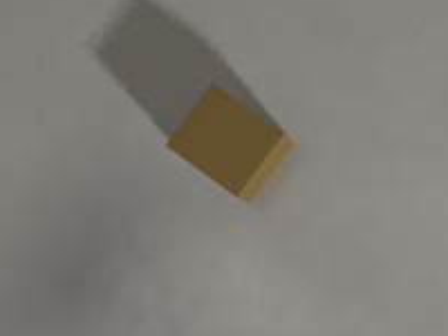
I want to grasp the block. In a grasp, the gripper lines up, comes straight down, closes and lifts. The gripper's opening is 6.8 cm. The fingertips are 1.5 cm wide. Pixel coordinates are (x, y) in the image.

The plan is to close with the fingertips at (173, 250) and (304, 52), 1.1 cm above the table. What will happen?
It's held firmly, and lifts cleanly.
